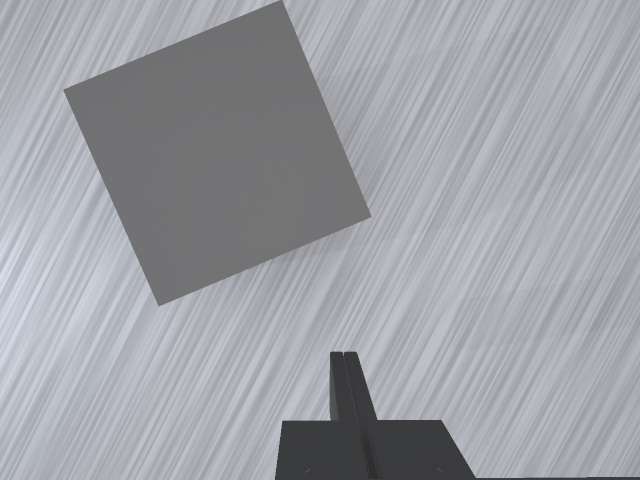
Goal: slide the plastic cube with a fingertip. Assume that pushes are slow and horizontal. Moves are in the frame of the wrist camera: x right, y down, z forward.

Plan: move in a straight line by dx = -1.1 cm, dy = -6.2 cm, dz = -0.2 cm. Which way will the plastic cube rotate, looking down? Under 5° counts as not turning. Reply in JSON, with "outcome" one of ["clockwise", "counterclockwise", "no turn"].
{"outcome": "counterclockwise"}
